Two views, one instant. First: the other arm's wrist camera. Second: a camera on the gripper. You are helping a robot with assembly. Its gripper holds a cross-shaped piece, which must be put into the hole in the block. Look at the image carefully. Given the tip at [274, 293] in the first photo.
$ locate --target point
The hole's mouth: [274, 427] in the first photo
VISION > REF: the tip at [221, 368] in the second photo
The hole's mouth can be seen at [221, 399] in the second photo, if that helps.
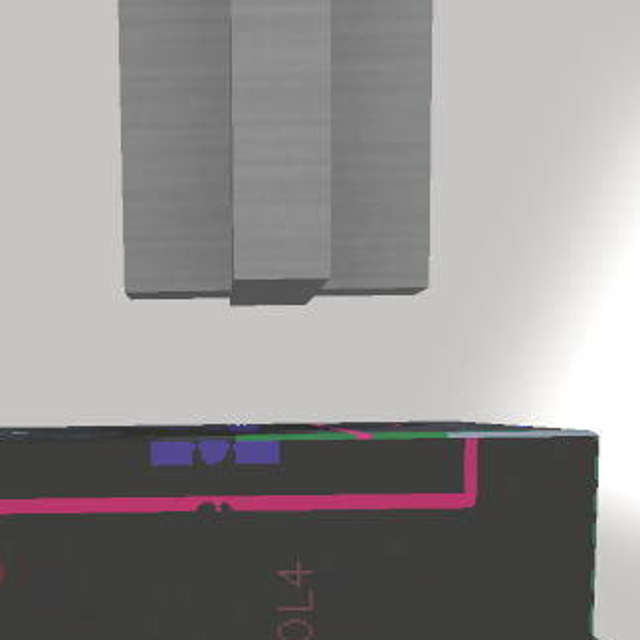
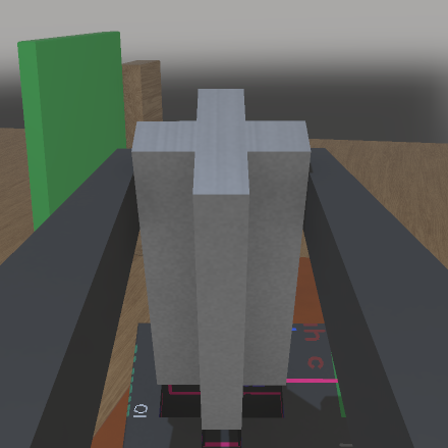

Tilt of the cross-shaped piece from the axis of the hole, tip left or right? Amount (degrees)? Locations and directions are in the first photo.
0.0°
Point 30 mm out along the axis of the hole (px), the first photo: [273, 62]
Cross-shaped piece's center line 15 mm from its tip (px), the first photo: [273, 109]
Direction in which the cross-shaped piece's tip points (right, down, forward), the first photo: [0.01, 0.99, 0.14]
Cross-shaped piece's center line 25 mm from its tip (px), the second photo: [221, 285]
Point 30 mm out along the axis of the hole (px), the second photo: [221, 308]
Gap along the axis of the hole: 11.3 mm
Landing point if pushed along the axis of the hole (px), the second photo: [221, 399]
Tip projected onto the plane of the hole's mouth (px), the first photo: [274, 427]
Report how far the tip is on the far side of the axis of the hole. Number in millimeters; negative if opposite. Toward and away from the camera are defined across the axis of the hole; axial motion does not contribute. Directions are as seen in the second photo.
0.0
